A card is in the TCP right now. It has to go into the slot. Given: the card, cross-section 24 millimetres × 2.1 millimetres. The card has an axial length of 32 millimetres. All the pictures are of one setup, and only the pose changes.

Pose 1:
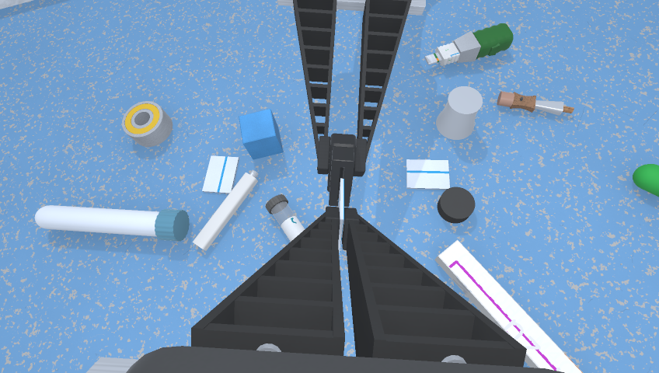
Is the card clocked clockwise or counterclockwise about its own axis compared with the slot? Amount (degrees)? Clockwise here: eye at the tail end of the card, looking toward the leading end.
0°
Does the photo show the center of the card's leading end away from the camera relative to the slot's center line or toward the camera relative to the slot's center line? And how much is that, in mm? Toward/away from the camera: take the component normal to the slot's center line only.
0.0 mm
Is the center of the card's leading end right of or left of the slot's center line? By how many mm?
0.0 mm
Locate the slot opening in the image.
(340, 184)

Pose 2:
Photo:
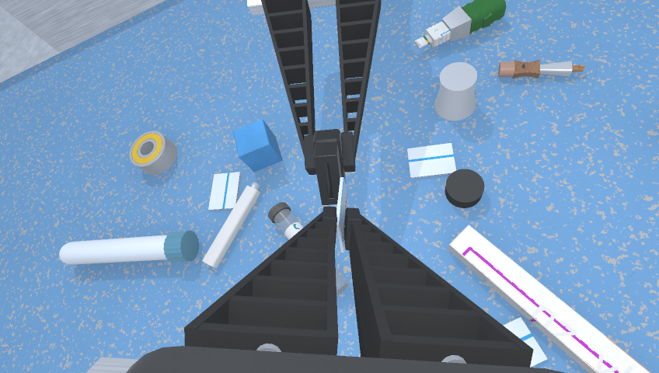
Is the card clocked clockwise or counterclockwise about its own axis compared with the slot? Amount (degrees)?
counterclockwise, 1°
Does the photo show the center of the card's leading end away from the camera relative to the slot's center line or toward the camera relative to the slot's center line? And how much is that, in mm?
away, 3.5 mm
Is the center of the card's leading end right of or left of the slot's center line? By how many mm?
right, 9.0 mm
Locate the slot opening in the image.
(328, 181)
